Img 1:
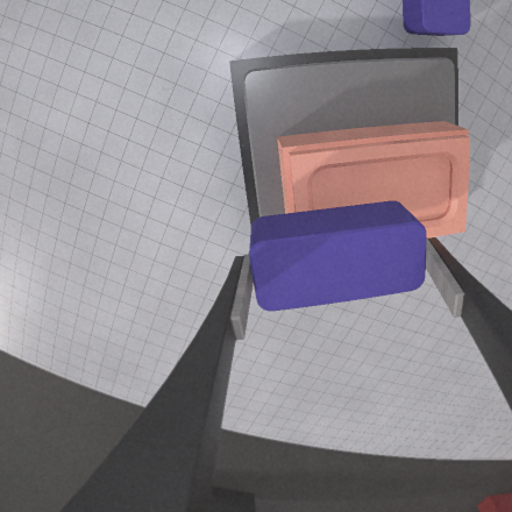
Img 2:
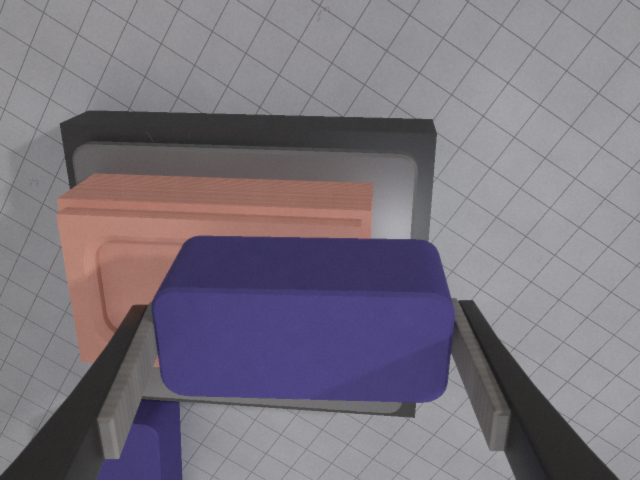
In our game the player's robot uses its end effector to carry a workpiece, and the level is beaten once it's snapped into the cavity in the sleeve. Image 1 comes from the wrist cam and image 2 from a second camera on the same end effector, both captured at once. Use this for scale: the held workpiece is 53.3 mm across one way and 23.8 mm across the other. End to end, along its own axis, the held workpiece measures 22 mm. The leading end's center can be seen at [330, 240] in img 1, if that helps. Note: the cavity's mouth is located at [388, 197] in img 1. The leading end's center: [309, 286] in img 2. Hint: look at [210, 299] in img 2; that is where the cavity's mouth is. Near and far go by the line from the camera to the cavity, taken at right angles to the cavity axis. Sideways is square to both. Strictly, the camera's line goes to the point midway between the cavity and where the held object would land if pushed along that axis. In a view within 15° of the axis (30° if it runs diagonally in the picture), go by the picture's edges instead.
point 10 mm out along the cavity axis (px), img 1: [397, 206]
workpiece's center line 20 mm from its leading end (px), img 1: [341, 265]
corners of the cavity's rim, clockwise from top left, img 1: [311, 171], [455, 155], [452, 219], [316, 240]
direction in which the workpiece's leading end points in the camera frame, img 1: [-0.09, -0.32, 0.94]
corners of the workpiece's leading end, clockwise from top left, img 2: [182, 236], [437, 241], [429, 334], [192, 328]
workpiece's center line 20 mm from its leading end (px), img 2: [302, 341]
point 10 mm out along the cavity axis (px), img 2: [198, 321]
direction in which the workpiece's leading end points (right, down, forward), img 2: [0.05, -0.43, 0.90]
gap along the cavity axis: 9.1 mm
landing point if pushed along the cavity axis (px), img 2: [314, 268]
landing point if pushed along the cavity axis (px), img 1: [325, 229]
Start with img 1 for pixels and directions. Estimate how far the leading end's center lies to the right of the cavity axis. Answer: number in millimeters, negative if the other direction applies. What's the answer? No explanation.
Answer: -23.5
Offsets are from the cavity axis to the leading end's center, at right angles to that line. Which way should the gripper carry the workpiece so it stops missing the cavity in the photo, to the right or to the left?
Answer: It should carry it to the right.
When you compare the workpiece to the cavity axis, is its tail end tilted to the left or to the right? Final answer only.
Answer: left
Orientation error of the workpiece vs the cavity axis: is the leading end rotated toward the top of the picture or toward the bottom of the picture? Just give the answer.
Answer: down
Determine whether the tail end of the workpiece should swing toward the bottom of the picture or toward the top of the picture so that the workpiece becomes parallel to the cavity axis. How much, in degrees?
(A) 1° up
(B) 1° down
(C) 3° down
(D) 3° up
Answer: C
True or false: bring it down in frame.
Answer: False
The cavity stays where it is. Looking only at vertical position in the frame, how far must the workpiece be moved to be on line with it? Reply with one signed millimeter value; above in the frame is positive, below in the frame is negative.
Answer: +11.4 mm
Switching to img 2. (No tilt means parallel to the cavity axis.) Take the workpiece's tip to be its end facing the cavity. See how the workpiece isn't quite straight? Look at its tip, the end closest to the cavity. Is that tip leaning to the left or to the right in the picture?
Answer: Left
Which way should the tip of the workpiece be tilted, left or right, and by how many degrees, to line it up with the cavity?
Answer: Right, 4 degrees
